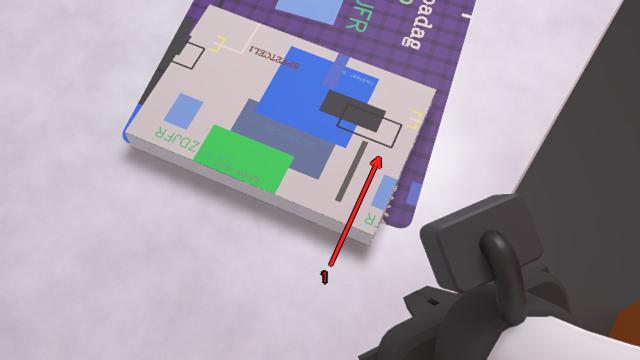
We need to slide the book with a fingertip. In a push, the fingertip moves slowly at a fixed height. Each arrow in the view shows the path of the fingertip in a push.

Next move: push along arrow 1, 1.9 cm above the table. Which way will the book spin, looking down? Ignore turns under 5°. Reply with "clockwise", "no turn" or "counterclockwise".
counterclockwise

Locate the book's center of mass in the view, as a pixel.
(284, 117)
